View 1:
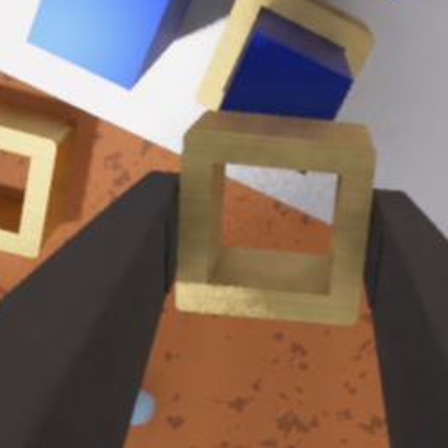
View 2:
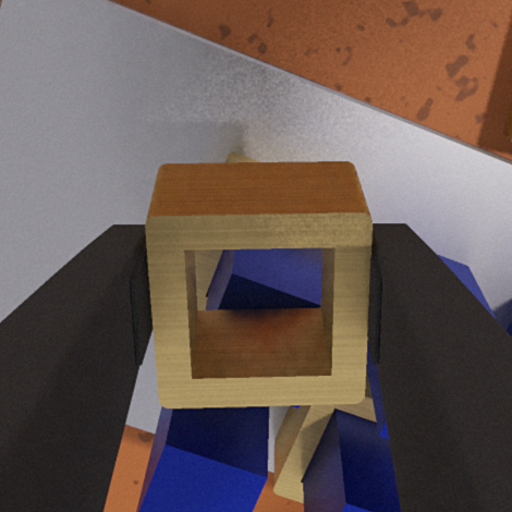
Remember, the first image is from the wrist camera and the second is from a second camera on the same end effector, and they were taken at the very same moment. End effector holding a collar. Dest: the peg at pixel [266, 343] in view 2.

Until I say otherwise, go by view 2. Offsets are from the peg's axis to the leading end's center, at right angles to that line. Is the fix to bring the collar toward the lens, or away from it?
Away from the lens, 17.1 mm.
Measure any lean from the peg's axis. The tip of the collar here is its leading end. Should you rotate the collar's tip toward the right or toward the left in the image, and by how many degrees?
Toward the right, 2°
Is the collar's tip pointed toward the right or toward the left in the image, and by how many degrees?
Toward the left, 2°
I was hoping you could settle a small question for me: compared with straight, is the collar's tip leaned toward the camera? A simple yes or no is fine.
Yes
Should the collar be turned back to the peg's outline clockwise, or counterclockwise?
clockwise
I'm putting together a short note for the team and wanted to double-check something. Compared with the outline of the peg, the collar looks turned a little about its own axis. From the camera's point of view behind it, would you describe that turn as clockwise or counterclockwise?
Counterclockwise
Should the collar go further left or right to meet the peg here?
right
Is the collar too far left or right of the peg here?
left
